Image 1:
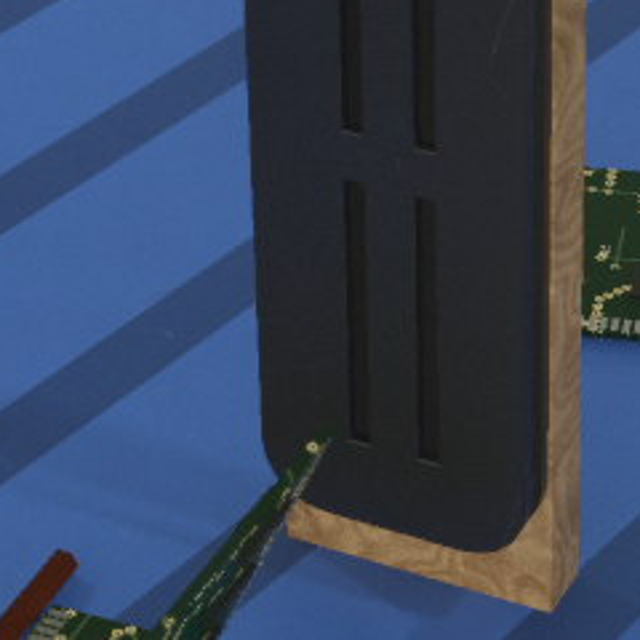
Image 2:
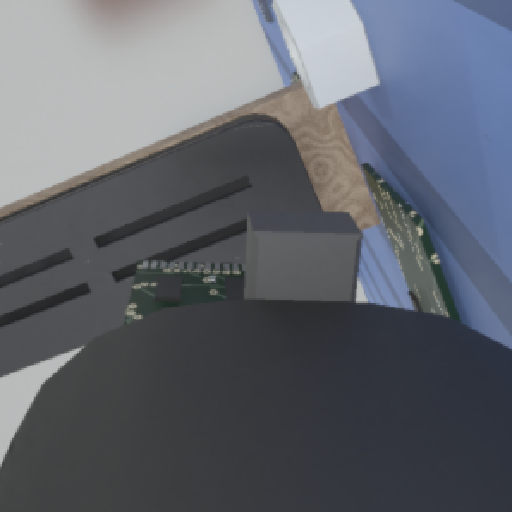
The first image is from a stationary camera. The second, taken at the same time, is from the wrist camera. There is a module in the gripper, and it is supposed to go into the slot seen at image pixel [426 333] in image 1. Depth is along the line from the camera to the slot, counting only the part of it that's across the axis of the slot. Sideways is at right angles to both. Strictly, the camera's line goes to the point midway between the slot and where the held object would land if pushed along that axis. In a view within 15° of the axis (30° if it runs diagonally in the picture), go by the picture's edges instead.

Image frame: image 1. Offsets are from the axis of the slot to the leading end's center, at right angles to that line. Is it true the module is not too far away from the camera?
No
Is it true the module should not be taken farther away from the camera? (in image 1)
Yes
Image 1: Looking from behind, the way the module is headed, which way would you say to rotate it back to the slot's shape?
Counterclockwise.
